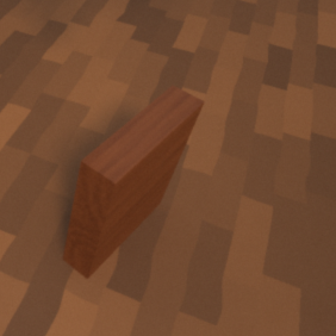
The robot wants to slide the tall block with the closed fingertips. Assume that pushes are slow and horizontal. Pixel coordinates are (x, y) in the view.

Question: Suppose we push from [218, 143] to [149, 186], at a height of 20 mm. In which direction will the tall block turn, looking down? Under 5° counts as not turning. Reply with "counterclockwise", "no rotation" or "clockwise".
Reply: no rotation
